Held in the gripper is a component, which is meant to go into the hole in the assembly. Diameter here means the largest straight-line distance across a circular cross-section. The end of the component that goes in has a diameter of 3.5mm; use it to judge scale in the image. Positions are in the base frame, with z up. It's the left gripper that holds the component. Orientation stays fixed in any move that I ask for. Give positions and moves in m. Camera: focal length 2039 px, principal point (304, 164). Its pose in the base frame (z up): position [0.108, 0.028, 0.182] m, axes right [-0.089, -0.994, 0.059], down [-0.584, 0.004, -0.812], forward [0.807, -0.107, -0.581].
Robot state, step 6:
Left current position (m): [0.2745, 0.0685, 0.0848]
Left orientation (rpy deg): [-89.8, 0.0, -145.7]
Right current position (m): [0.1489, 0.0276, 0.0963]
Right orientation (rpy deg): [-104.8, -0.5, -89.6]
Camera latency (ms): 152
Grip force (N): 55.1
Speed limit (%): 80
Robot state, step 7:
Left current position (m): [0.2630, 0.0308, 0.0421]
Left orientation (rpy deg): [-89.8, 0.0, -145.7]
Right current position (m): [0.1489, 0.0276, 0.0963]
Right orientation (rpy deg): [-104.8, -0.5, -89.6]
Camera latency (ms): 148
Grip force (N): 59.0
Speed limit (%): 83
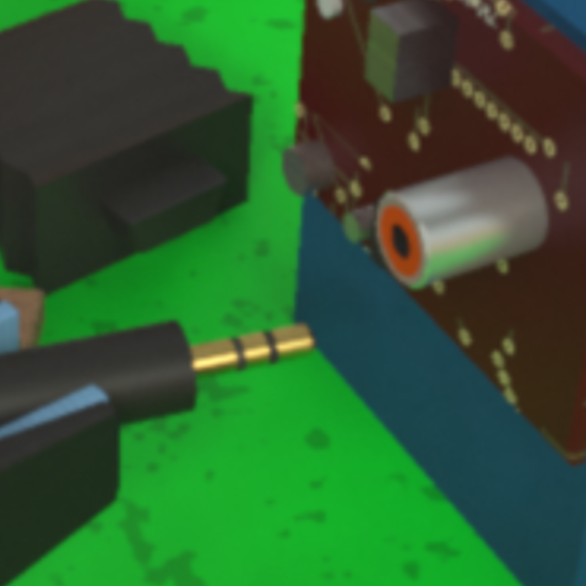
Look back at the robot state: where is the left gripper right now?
[0.2630, 0.0308, 0.0421]
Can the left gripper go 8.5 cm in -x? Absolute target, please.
[0.1780, 0.0308, 0.0421]
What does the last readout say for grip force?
59.0 N
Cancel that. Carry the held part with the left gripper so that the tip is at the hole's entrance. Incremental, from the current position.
[0.0046, -0.0092, 0.0092]
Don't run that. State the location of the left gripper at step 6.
[0.2745, 0.0685, 0.0848]
